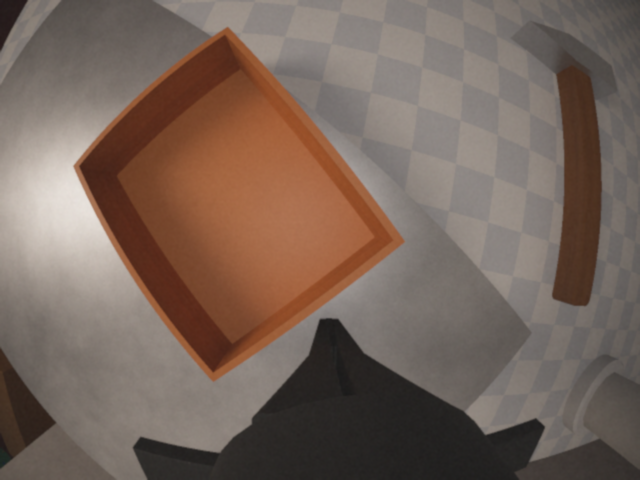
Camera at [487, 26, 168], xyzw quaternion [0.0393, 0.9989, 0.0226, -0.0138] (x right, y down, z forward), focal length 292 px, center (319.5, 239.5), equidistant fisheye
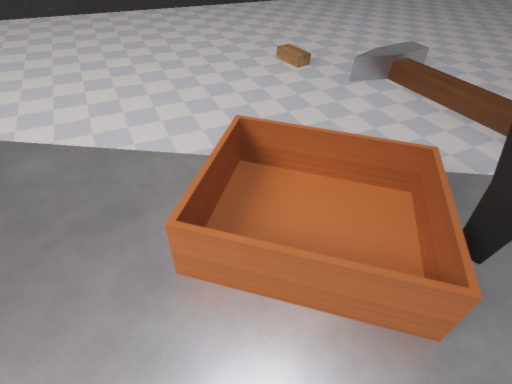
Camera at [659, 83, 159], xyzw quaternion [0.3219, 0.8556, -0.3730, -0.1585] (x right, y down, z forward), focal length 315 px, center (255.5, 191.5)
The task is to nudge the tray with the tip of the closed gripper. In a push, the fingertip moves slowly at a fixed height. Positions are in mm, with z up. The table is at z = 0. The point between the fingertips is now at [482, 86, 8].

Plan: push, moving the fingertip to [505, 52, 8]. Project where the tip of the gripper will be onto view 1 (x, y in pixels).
[283, 275]

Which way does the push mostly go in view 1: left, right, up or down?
up

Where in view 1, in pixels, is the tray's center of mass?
[224, 199]

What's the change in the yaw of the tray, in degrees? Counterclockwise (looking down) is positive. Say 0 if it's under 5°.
0

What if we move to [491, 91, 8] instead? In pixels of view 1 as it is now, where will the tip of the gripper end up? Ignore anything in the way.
[314, 340]

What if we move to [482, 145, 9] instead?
[334, 412]

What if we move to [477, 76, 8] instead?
[336, 313]
